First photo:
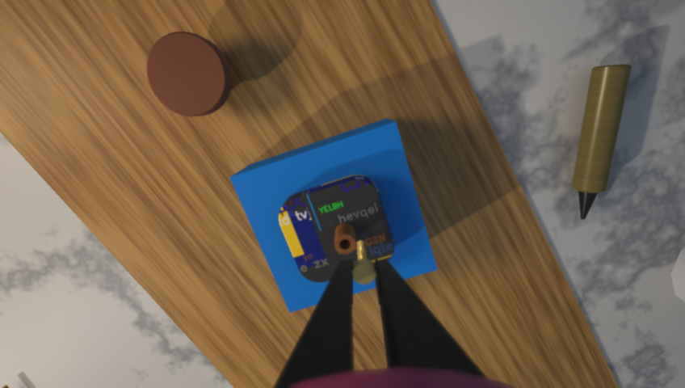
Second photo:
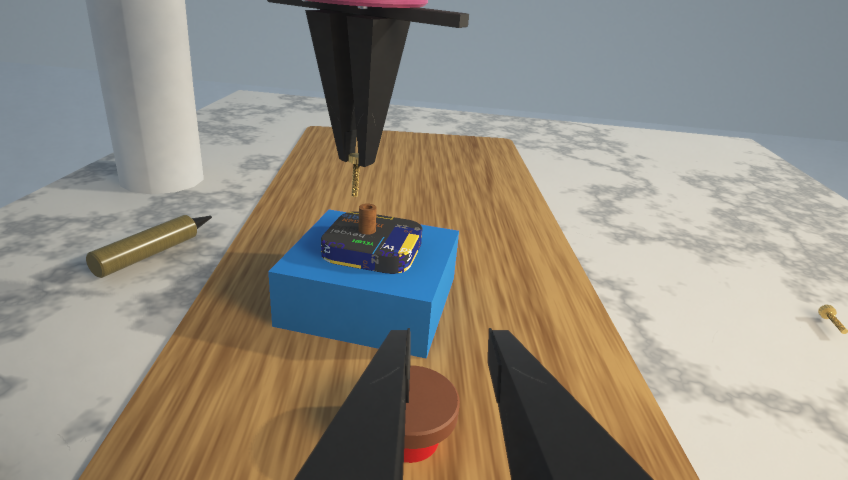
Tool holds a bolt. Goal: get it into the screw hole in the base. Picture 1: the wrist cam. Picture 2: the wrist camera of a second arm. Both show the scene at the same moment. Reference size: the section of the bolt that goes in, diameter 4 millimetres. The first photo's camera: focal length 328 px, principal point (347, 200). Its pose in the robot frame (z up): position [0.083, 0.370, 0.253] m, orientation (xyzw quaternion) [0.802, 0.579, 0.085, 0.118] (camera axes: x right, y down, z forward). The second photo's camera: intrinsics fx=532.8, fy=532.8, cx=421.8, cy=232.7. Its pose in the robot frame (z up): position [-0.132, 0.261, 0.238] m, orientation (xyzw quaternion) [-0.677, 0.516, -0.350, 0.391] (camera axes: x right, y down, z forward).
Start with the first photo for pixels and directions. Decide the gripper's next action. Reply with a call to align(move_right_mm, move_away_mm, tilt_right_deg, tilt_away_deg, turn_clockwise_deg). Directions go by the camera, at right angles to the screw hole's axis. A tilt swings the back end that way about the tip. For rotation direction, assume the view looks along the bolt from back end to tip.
align(-7.6, 2.7, 0, -4, 0)
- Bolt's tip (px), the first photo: (361, 244)
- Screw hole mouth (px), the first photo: (345, 244)
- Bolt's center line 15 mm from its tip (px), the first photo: (362, 261)
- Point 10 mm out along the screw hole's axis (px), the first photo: (344, 253)
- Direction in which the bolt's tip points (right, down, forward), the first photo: [-0.01, -0.35, 0.94]
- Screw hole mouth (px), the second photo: (367, 207)
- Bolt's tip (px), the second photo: (354, 195)
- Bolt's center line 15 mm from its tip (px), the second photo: (356, 171)
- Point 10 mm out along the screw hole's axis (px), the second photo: (368, 191)
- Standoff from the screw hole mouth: 6.1 mm
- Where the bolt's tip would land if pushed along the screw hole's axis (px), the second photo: (354, 205)
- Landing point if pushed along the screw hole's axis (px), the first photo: (360, 238)
